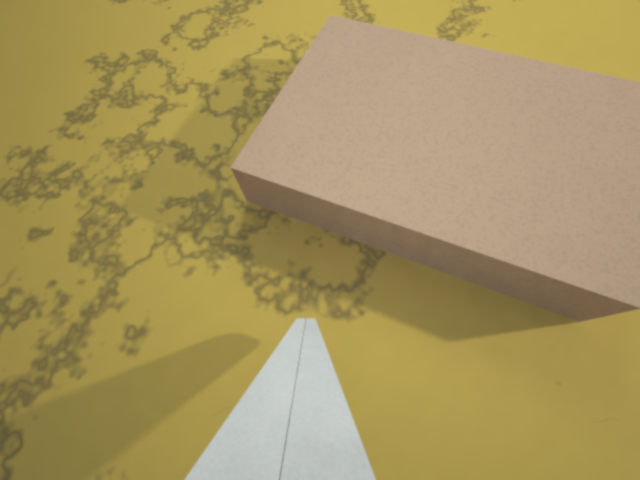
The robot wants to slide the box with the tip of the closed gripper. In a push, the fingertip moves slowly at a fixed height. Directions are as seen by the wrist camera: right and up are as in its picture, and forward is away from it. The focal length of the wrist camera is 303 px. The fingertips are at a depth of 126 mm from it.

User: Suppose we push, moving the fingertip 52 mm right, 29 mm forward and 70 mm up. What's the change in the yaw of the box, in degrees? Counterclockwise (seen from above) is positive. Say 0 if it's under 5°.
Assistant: 0

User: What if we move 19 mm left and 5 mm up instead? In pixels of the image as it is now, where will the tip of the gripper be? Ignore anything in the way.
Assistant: (260, 312)

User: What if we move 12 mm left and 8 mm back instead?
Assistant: (274, 329)
